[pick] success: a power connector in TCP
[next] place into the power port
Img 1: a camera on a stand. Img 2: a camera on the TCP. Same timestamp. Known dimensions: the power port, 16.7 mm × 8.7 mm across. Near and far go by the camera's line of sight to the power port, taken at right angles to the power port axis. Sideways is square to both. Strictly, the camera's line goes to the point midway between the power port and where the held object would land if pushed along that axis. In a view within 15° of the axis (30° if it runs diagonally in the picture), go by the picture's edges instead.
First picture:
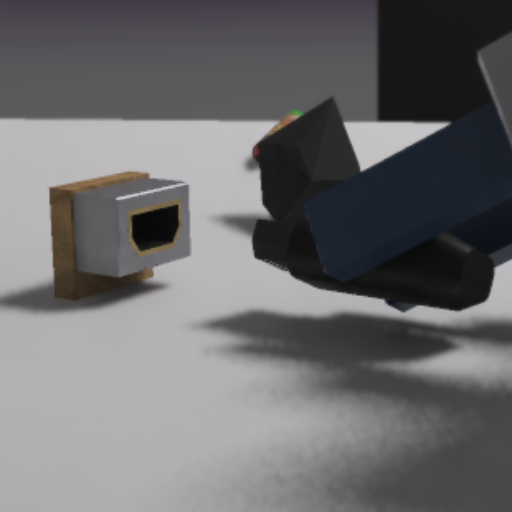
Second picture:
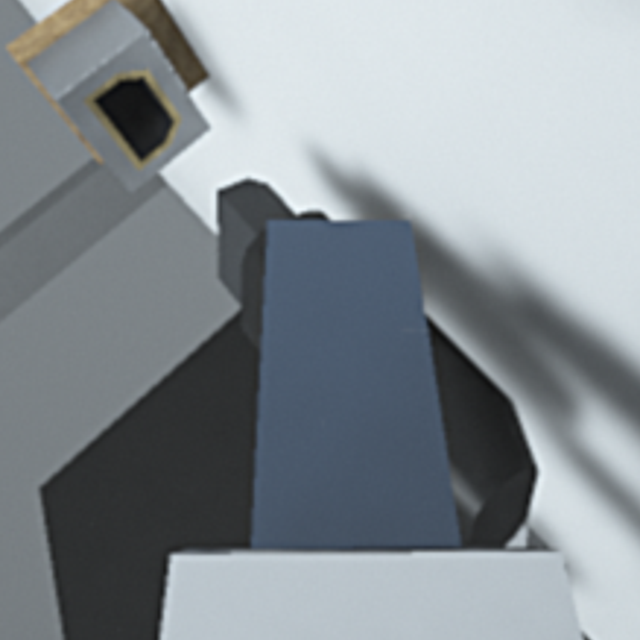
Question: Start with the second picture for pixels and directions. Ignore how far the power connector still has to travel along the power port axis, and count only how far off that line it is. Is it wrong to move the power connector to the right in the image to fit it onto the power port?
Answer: Yes

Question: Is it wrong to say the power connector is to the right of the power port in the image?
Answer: No

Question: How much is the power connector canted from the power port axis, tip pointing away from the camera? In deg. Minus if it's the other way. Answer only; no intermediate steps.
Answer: -3

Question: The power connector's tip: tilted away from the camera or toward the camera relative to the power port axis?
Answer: toward

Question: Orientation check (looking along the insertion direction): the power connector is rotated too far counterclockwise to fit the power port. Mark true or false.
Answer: False

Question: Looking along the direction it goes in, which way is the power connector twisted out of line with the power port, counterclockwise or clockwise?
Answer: It's twisted 26° clockwise out of line.
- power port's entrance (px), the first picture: (155, 228)
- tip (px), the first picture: (272, 246)
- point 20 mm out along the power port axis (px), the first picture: (225, 237)
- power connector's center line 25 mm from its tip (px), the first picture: (367, 260)
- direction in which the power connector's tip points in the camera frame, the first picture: [-0.82, -0.12, 0.56]
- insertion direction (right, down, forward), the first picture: [-0.85, -0.11, 0.52]
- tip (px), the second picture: (241, 223)
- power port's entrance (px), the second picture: (138, 115)
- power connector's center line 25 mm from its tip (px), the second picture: (348, 343)
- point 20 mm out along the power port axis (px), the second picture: (194, 178)
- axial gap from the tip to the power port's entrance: 33 mm
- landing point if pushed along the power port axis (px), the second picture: (142, 112)
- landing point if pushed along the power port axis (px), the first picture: (155, 231)

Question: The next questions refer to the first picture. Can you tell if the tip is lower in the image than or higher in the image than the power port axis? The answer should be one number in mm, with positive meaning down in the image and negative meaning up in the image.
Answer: 1

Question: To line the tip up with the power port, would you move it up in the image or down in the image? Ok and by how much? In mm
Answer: up, 1 mm
